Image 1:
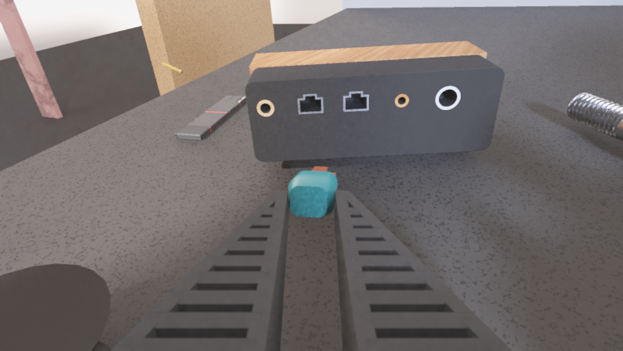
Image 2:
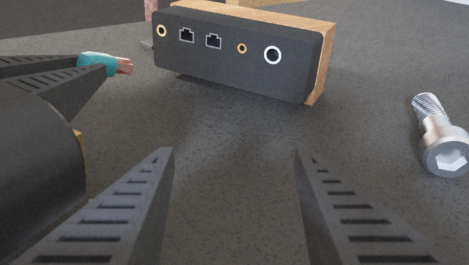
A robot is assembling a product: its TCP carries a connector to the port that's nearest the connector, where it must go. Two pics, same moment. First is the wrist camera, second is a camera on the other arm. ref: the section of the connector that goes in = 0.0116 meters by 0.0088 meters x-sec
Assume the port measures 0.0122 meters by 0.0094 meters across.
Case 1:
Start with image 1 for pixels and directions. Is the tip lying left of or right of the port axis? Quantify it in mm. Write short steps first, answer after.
Tip at (320, 180), port at (310, 105)
Gap along the axis ≈ 77.1 mm
Pushed straight in, it lands at (318, 109)
Its miss has a component of 7.3 px right
Scale that way ≈ 1.76 px/mm
Offset = 7.3 / 1.76 = 4.1 mm
=> 4.1 mm right
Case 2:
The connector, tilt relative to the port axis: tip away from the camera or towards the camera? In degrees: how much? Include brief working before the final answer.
Tip at (320, 180)
30 mm back along its center line: (310, 198)
If it were straight, that would be at (322, 228)
The difference has a component of 25.8 px towards the camera
At about 2.51 px/mm, that's 25.8 / 2.51 = 10.3 mm
Its tail end leans asin(10.3 / 30) = 20° that way, so its tip points away from the camera
=> 20° away
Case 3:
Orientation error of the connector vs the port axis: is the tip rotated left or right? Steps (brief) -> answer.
Tip at (320, 180)
30 mm back along its center line: (310, 198)
If it were straight, that would be at (322, 228)
The difference has a component of 12.1 px left
At about 3.1 px/mm, that's 12.1 / 3.1 = 3.9 mm
Its tail end leans asin(3.9 / 30) = 7° that way, so its tip points right
=> Right
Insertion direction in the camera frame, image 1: [0.00, -0.51, 0.86]
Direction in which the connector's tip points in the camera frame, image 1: [0.14, -0.18, 0.97]
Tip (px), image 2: (127, 67)
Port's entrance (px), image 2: (186, 36)
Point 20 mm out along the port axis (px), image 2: (172, 41)
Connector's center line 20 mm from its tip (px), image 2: (102, 64)
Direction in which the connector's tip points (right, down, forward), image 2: [0.51, -0.07, 0.86]
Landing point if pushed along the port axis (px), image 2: (190, 40)
